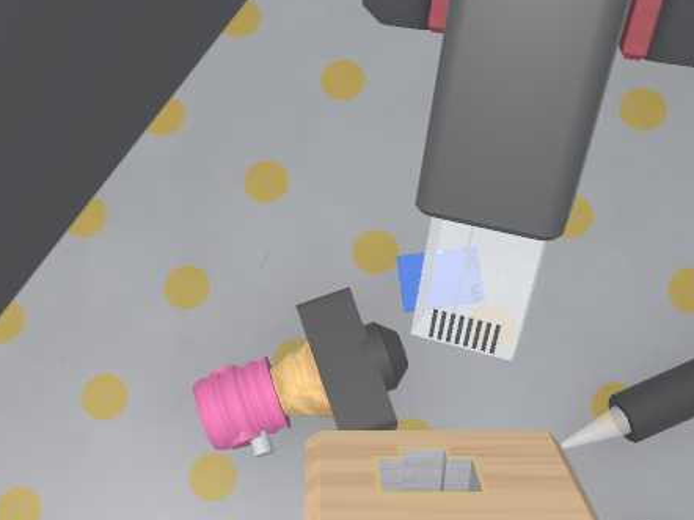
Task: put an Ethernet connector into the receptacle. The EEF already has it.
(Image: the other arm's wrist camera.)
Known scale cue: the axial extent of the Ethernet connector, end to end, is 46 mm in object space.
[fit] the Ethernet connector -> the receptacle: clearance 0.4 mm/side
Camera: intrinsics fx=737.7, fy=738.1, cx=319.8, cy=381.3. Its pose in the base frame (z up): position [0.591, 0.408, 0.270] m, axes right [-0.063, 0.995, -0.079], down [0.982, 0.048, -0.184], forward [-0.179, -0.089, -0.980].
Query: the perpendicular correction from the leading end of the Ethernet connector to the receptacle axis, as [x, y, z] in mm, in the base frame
[0.7, -3.0, 0.8]
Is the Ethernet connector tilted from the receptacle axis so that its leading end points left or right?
Left
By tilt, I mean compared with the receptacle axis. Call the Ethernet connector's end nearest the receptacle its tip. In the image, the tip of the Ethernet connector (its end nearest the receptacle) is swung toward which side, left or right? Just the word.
left
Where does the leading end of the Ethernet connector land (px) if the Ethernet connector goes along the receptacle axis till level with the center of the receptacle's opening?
[452, 471]
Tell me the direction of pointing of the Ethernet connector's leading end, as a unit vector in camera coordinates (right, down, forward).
[-0.09, 0.85, 0.53]
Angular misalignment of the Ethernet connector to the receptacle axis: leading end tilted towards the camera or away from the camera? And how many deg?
Away, 2°
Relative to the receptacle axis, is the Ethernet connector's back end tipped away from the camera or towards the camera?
Towards
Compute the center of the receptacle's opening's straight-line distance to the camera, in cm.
9.5 cm
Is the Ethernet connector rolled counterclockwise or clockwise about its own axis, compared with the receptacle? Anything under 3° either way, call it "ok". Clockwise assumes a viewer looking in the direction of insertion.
Clockwise
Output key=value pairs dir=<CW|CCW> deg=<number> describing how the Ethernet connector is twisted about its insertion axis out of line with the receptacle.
dir=CW deg=22
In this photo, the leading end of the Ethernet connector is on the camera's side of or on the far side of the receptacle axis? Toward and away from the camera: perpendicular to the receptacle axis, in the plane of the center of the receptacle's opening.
Far side
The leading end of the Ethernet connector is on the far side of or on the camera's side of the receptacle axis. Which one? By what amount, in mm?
Far side, 1.4 mm
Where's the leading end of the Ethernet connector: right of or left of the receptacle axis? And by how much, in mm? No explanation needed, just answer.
Right, 2.9 mm
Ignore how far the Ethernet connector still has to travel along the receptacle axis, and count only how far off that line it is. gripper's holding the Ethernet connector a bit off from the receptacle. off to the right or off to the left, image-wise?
to the right
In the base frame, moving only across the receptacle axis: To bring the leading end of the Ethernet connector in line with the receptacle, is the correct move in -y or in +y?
-y
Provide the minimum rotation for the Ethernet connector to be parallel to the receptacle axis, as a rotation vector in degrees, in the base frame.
[4, -3, 4]
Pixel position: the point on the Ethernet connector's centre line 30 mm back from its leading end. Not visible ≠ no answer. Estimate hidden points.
[529, 56]
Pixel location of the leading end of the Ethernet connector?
[466, 336]
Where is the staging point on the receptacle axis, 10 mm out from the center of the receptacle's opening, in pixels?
[434, 406]
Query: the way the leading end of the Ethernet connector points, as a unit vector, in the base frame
[0.74, -0.10, -0.66]
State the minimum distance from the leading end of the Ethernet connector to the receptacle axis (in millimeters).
3.2 mm
